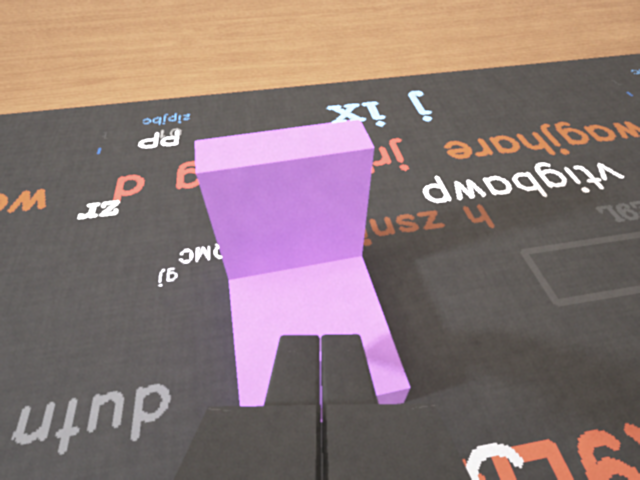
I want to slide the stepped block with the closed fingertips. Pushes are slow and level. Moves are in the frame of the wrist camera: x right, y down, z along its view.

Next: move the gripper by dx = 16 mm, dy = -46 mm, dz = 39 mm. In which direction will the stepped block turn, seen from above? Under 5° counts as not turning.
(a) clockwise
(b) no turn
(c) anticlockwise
c

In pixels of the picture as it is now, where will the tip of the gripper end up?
[358, 213]

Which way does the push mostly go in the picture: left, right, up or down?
up

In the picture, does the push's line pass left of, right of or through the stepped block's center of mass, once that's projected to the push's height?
Right of it
